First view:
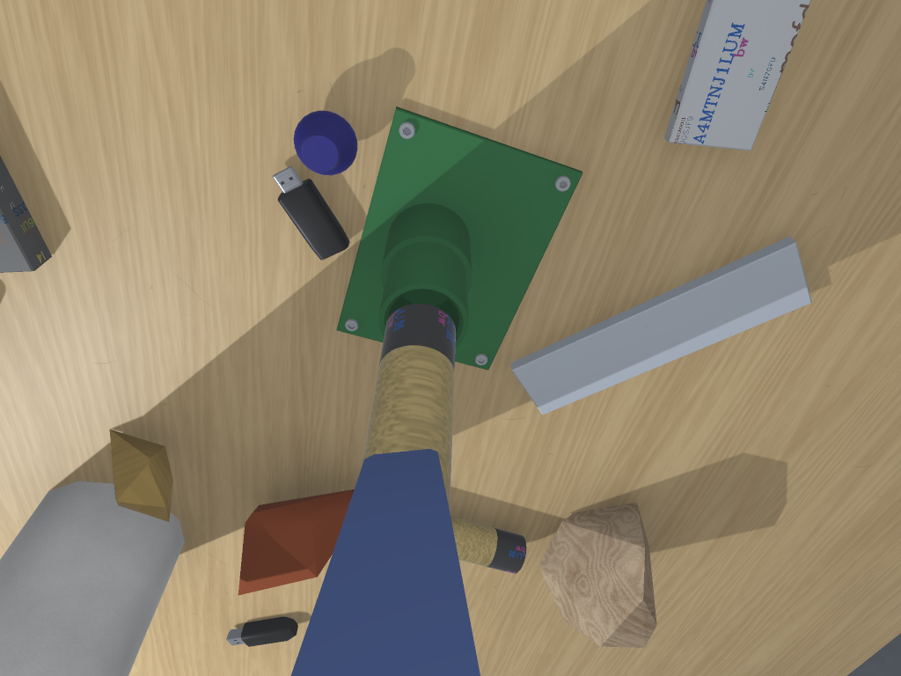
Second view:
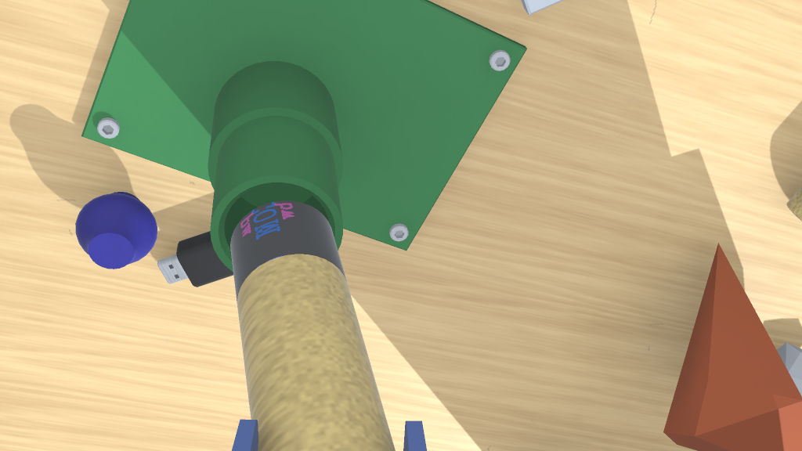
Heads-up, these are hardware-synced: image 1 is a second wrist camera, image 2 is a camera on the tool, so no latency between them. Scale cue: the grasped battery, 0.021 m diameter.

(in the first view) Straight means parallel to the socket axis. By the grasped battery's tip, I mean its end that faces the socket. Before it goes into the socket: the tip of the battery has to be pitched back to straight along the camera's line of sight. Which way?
Away from the lens
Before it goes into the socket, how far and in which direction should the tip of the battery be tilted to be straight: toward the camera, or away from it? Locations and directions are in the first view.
6° away from the camera
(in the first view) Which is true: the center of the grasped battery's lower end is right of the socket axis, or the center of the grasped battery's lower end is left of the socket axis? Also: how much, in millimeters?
1 mm left
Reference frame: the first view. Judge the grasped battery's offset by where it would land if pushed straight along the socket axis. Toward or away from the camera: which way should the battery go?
Toward the camera
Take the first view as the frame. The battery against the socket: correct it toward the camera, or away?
toward the camera
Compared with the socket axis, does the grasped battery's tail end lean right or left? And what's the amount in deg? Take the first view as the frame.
1° left
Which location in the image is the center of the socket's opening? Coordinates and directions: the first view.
(423, 322)
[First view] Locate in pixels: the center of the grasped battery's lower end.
(420, 330)
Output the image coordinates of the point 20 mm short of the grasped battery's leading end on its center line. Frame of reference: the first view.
(416, 378)
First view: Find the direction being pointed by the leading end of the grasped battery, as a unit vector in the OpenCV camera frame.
[0.02, -0.67, 0.74]
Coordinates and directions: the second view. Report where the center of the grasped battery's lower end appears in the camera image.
(282, 242)
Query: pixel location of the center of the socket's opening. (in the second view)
(277, 232)
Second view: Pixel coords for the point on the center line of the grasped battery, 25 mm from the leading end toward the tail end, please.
(298, 322)
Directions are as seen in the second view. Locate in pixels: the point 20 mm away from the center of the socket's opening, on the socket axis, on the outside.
(278, 291)
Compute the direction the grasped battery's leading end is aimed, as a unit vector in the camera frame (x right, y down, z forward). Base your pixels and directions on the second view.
[-0.23, -0.56, 0.79]
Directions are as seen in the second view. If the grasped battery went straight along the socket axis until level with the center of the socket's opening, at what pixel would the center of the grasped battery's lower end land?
(282, 235)
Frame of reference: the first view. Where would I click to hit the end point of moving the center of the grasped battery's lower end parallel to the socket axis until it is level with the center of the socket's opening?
(421, 325)
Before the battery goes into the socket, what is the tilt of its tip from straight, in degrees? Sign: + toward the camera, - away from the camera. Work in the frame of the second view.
+2°
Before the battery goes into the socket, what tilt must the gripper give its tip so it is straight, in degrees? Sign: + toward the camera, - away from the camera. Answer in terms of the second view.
-2°
